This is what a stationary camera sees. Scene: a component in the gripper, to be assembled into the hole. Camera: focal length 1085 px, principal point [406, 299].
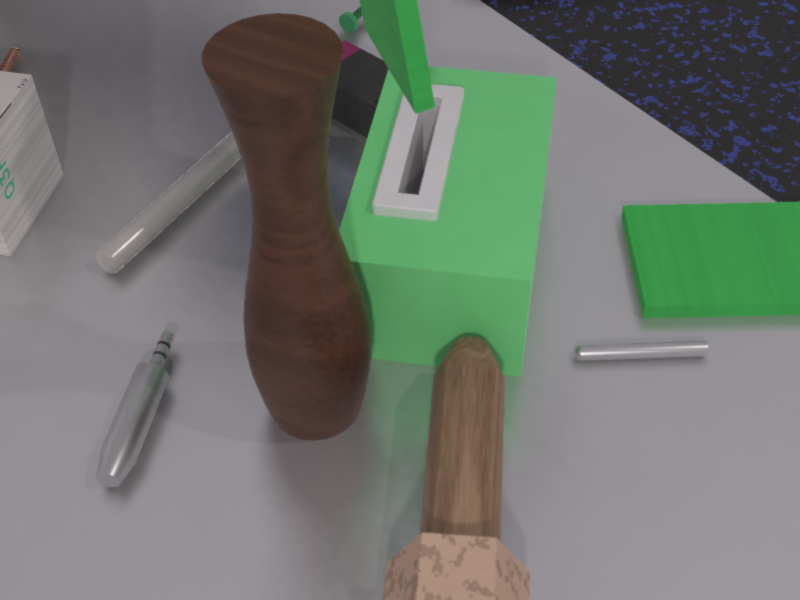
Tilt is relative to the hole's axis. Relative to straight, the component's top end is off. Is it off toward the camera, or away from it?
away

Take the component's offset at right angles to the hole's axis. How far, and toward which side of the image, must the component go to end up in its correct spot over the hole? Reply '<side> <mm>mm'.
right 5.3mm

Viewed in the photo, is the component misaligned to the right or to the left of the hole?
Left

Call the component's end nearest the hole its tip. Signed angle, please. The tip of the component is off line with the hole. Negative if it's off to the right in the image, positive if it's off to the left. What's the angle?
-8.1°

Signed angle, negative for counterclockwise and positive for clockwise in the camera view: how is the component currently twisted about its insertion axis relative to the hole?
-28.0°

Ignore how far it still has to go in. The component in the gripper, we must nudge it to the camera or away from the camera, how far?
Away from the camera, 5.9 mm.

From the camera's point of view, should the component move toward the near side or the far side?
Toward the far side.

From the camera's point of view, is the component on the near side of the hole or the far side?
The near side.
